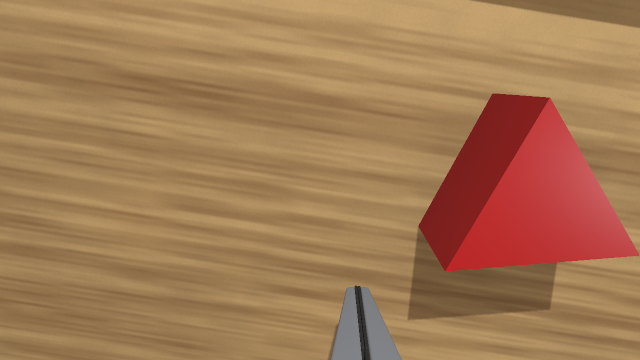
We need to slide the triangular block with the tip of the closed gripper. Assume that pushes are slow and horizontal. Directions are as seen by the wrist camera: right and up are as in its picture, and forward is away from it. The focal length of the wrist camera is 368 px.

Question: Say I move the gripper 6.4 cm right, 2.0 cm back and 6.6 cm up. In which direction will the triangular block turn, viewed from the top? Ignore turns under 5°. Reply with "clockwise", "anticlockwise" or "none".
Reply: clockwise

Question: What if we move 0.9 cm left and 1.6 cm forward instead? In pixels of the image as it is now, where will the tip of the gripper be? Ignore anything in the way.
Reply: (334, 281)

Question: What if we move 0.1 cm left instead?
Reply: (355, 291)
